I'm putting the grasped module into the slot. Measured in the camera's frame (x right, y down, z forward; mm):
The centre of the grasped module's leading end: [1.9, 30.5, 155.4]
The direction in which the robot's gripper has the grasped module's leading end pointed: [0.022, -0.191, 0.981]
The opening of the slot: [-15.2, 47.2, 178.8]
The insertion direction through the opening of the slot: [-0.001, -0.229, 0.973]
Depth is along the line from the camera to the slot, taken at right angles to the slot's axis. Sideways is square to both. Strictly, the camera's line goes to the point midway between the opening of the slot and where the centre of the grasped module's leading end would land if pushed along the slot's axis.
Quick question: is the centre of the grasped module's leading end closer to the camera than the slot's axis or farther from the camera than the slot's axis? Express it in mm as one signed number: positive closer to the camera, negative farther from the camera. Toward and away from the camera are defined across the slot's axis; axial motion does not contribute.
23.1

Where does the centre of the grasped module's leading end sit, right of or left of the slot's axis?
right

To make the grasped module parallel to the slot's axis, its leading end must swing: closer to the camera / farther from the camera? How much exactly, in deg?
2 degrees closer

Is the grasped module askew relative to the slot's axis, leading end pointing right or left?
right
